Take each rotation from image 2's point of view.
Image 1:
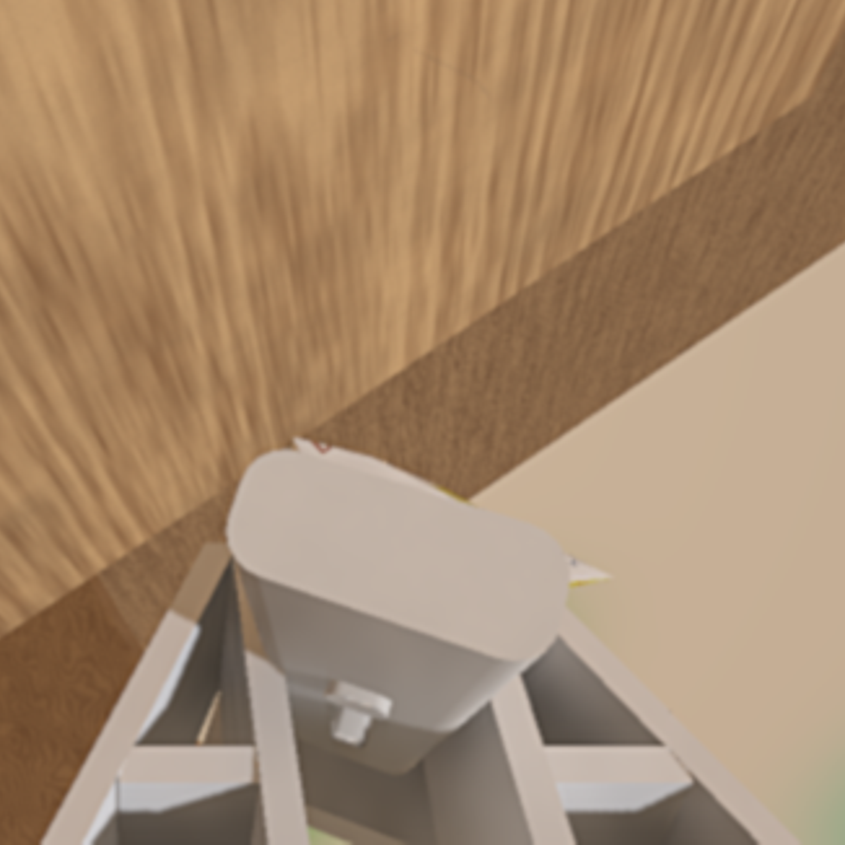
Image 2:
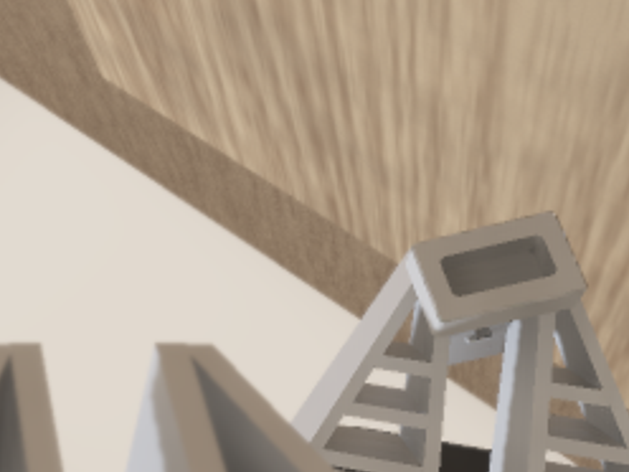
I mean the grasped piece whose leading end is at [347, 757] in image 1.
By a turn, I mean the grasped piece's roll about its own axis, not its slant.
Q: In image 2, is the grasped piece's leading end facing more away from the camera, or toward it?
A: Toward
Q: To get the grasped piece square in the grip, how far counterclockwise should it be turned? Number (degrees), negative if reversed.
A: -22
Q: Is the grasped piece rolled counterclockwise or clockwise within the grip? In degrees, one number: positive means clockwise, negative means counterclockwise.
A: -22
